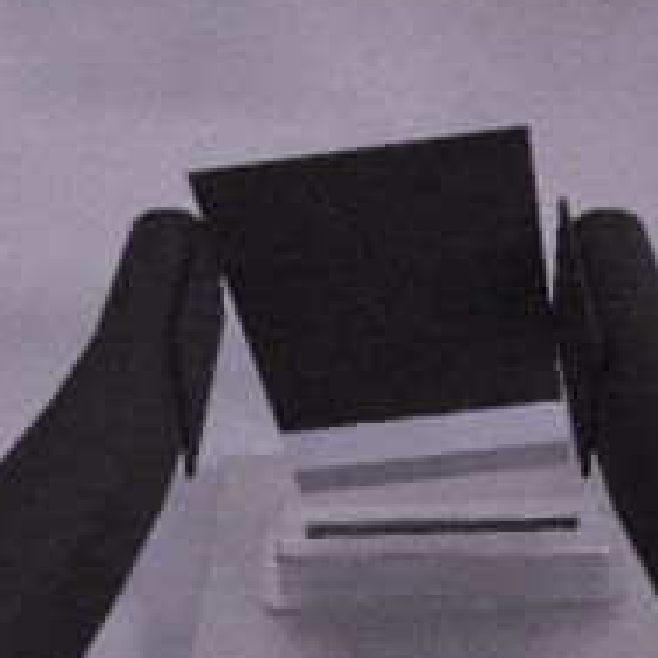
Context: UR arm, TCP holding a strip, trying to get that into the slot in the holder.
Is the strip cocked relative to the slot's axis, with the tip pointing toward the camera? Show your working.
Tip at (434, 475)
30 mm back along its center line: (385, 271)
If it were straight, that would be at (425, 231)
The difference has a component of 33.0 px toward the camera
At about 6.65 px/mm, that's 33.0 / 6.65 = 5.0 mm
Its back end leans asin(5.0 / 30) = 10° that way, so its tip points away from the camera
Final answer: no
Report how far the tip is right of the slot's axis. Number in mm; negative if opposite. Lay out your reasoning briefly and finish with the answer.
Tip at (434, 475), slot at (441, 525)
Gap along the axis ≈ 6.8 mm
Pushed straight in, it lands at (435, 522)
Its miss has a component of 5.0 px left
Scale that way ≈ 9.63 px/mm
Offset = 5.0 / 9.63 = 0.5 mm
Final answer: -0.5
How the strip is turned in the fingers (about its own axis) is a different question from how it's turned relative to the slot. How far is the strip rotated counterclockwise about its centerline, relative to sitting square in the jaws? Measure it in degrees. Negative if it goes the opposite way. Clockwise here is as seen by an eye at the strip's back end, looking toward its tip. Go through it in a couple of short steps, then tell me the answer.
Across its tip, its midline runs from (302, 490) to (569, 459)
Square in the fingers, that would run from (302, 488) to (569, 461)
So it's rolled about 1° counterclockwise
Final answer: 1
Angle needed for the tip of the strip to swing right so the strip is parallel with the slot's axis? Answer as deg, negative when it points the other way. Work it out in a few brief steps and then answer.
Tip at (434, 475)
30 mm back along its center line: (385, 271)
If it were straight, that would be at (425, 231)
The difference has a component of 40.7 px left
At about 11.35 px/mm, that's 40.7 / 11.35 = 3.6 mm
Its back end leans asin(3.6 / 30) = 7° that way, so its tip points right
Final answer: -7
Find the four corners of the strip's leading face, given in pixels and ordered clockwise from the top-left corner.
(302, 485), (568, 455), (569, 464), (301, 494)
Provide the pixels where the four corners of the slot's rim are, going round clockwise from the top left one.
(306, 524), (576, 515), (578, 527), (305, 536)
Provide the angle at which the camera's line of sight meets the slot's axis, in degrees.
42°
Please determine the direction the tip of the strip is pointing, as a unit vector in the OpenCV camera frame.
[0.16, 0.76, 0.63]
